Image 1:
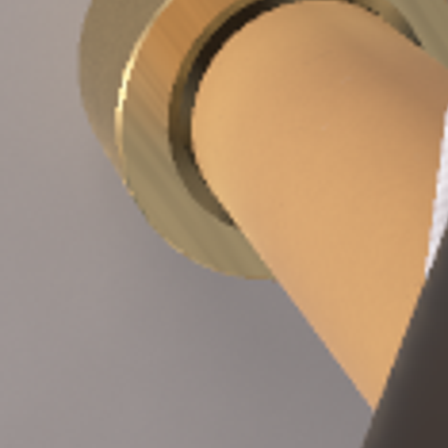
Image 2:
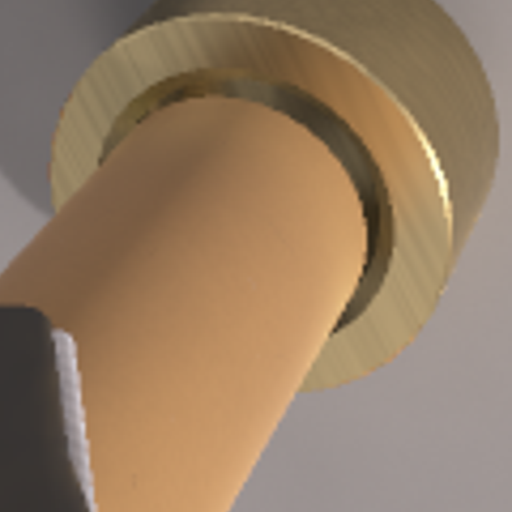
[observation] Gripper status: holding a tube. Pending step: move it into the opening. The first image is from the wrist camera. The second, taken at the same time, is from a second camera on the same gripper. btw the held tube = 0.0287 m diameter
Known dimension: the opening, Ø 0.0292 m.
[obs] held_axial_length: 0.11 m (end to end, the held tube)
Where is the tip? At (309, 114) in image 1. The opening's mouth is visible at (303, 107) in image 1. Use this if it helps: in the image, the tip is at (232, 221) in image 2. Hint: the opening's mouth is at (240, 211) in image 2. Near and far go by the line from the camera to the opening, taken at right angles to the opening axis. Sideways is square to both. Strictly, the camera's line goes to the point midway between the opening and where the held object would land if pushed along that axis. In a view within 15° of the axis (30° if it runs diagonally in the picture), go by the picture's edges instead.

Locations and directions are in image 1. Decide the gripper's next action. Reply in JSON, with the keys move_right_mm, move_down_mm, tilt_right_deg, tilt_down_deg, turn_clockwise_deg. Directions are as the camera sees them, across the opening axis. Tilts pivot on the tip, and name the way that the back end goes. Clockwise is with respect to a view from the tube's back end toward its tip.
{"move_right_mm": 0.0, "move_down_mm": 0.0, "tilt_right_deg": 0, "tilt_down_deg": 0, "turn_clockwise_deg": 0}
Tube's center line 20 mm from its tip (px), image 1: (366, 172)
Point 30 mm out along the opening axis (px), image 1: (389, 197)
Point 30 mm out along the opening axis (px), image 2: (140, 348)
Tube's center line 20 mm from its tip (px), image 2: (167, 311)
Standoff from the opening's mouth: 3 mm
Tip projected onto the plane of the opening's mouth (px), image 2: (240, 211)
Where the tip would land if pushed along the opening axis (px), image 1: (303, 107)
